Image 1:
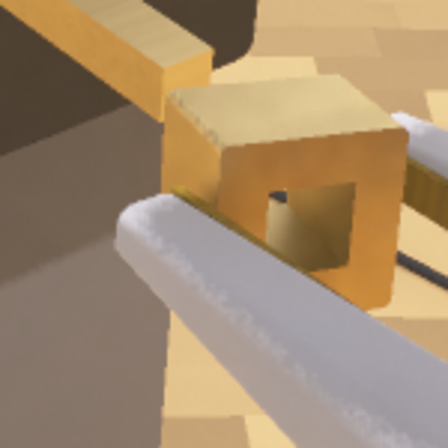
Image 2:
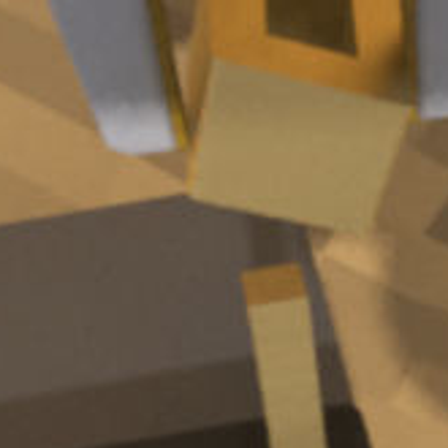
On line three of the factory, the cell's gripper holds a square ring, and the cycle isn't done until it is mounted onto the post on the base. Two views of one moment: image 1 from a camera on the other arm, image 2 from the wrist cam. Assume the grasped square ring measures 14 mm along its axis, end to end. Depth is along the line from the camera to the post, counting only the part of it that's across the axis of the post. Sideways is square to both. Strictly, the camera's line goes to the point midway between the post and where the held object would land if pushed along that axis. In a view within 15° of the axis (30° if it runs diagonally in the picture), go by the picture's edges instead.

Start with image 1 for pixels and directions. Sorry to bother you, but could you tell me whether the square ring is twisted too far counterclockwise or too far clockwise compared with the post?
Clockwise
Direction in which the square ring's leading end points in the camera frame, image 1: [-0.36, -0.35, 0.86]
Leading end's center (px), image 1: (248, 168)
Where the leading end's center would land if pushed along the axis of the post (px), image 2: (291, 270)
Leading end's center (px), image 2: (277, 155)
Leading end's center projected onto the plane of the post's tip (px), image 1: (168, 109)
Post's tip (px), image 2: (274, 284)
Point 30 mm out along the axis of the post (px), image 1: (398, 234)
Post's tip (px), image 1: (186, 85)
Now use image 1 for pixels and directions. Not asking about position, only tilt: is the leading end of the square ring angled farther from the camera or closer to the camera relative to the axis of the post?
Farther
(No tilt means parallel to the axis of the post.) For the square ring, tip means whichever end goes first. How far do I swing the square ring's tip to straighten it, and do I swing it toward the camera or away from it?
21.4°, toward the camera
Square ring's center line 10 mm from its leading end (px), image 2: (300, 58)
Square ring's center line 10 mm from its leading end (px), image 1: (291, 212)
